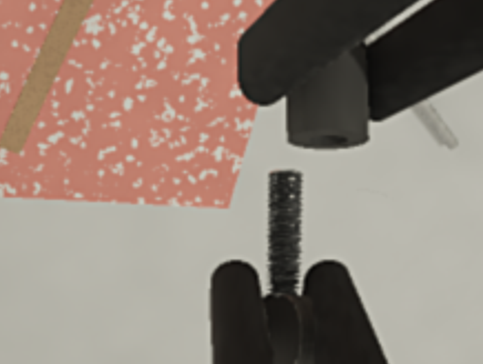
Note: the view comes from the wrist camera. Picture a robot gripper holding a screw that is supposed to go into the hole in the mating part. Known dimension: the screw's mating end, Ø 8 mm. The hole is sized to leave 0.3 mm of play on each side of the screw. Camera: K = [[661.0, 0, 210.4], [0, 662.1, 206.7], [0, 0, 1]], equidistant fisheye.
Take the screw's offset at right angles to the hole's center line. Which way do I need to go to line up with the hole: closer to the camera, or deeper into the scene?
Closer to the camera.
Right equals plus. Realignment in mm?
9.2 mm
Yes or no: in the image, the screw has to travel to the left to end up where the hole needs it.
No
